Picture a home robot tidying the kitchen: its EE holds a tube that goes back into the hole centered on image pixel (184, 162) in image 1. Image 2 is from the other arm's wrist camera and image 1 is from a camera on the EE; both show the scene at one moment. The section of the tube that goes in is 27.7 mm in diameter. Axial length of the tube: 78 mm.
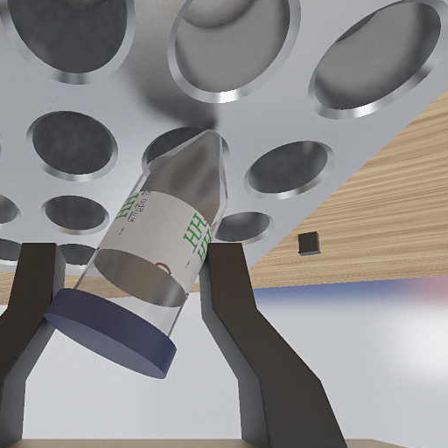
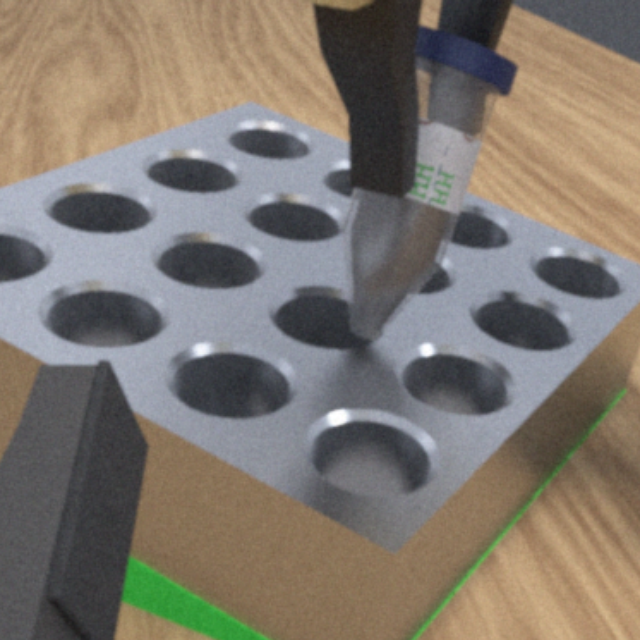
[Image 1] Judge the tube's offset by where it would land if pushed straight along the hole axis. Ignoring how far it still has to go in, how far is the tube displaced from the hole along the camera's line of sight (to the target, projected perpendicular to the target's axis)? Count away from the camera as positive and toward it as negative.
-11.5 mm

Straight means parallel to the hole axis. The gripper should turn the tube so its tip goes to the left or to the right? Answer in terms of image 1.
So the tip goes to the left.

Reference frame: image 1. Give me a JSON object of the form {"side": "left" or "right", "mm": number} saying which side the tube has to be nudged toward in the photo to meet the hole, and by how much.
{"side": "left", "mm": 10.0}
